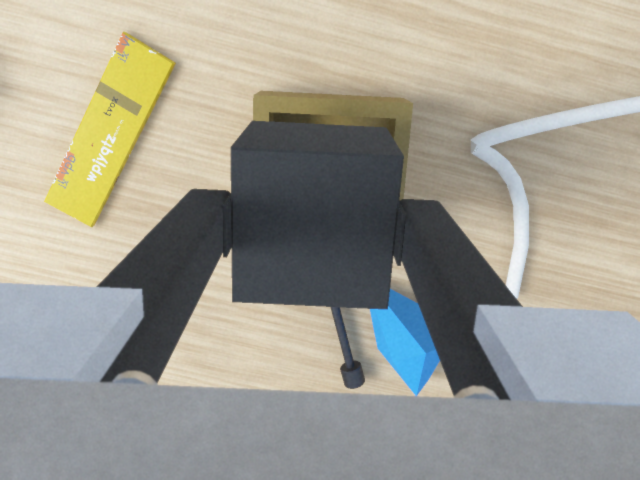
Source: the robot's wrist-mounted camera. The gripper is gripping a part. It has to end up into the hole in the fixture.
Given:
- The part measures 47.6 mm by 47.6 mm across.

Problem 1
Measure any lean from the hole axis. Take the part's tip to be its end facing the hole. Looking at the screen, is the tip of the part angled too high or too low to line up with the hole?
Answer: Too high
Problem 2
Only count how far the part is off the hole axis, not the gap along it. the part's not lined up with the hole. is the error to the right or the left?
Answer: to the left
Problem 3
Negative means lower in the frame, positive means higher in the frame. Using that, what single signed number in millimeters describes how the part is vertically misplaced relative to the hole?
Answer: +1.4 mm
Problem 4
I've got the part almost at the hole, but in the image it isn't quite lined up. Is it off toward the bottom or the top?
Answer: top
